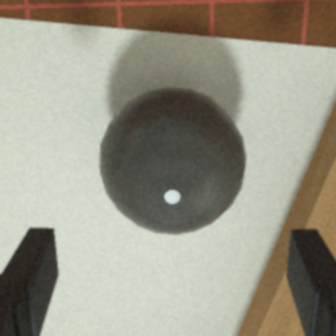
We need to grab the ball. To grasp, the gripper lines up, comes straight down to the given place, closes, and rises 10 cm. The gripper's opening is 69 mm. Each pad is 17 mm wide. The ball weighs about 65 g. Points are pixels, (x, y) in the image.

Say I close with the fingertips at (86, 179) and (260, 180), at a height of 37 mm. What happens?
It's held firmly, and lifts cleanly.
